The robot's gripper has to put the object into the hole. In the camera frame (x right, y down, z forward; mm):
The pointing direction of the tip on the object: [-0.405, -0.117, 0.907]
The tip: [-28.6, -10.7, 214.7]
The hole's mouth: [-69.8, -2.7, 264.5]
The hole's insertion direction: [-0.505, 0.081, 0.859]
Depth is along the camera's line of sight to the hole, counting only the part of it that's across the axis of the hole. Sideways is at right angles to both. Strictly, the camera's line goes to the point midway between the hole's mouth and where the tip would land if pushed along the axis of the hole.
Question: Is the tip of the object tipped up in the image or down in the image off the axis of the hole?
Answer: up
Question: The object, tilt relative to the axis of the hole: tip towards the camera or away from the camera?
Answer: away
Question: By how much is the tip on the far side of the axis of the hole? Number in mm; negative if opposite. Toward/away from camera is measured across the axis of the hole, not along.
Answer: 10.7
